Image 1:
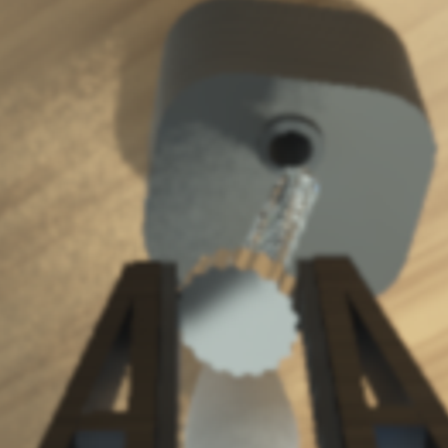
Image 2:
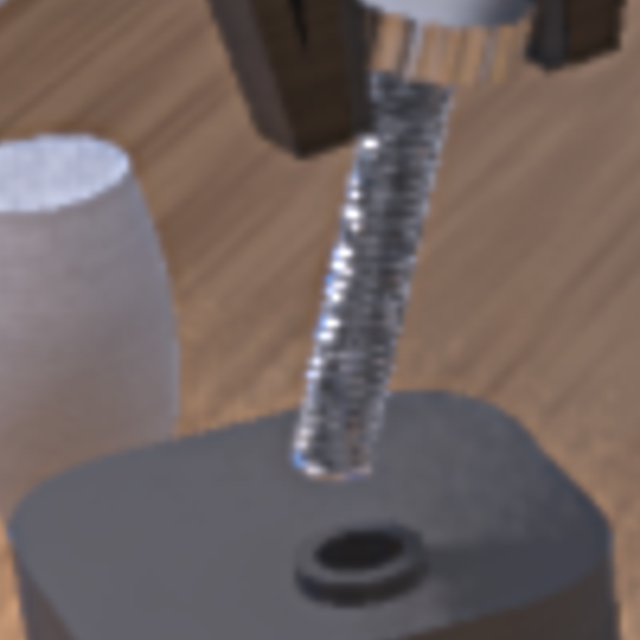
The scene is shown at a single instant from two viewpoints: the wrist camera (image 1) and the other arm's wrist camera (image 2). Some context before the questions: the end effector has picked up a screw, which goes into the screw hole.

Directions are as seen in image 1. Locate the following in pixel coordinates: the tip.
x=297, y=185

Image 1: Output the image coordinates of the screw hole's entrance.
x=290, y=150

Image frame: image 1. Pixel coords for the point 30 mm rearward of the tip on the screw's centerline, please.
x=250, y=288

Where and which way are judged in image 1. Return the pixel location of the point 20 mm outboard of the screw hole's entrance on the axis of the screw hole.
x=300, y=230

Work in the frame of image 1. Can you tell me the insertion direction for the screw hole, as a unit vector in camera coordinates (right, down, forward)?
[0.06, -0.50, 0.87]

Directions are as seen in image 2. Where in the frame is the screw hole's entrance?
x=358, y=551

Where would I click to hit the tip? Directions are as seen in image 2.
x=330, y=463

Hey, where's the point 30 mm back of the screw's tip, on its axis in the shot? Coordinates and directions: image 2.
x=411, y=87

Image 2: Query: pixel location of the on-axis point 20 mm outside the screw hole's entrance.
x=329, y=304

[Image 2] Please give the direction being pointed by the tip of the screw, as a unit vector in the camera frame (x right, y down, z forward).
[-0.17, 0.88, 0.44]

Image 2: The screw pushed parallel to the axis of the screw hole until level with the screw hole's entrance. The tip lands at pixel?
x=340, y=545

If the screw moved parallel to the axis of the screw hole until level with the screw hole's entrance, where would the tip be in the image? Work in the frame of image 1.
x=294, y=160

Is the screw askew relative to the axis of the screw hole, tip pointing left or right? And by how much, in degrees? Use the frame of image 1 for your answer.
right, 14°

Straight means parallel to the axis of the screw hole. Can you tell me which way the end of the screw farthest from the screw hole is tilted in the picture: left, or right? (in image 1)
Left

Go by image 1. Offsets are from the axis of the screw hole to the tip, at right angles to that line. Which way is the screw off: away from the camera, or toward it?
away

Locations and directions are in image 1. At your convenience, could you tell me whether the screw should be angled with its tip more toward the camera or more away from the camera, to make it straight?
Toward

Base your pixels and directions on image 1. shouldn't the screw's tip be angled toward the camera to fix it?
yes
